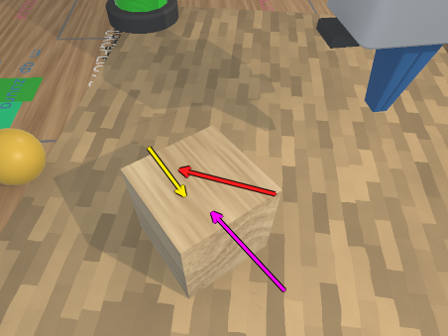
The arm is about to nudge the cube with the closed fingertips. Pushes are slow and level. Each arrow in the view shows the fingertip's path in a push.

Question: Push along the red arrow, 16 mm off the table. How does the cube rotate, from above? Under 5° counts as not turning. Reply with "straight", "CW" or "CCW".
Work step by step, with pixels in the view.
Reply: The push goes from (274, 193) to (180, 170).
In the view, it goes mostly left.
The center of mass is at (201, 211). Projected to the push's height, it's at (201, 223).
The push's line passes above the center of mass.
Pushing left, above the center of mass, turns it counterclockwise.
Answer: CCW
